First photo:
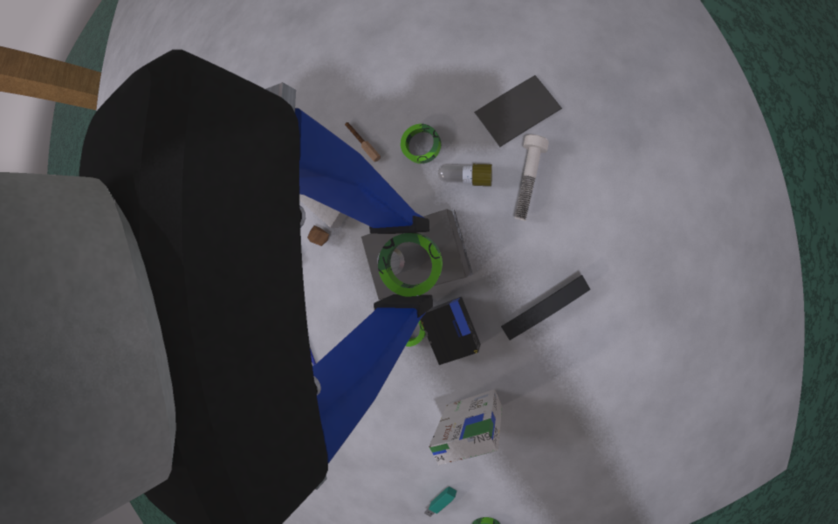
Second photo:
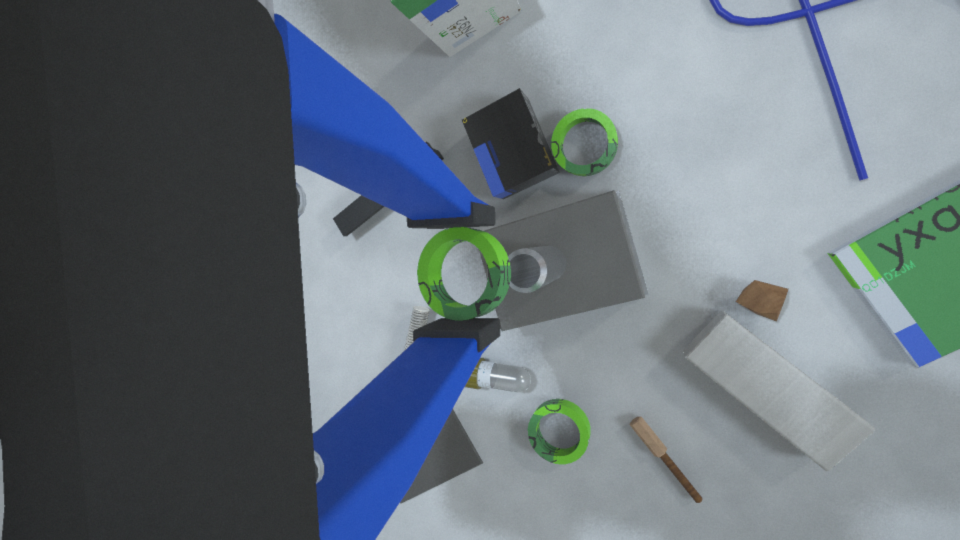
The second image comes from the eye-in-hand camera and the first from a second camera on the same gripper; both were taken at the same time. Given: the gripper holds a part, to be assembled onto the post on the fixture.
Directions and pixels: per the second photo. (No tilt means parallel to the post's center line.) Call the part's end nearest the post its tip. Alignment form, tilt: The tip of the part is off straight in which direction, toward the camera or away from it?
The tip is off straight by 6° toward the camera.
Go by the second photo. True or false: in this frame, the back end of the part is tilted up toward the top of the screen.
True
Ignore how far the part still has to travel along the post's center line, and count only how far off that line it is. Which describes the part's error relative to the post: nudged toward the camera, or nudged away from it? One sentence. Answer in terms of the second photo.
It's nudged away from the camera.
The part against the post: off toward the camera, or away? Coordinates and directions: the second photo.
away
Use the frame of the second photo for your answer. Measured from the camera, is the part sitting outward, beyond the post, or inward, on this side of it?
Outward
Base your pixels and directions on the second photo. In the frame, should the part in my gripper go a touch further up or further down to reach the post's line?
down
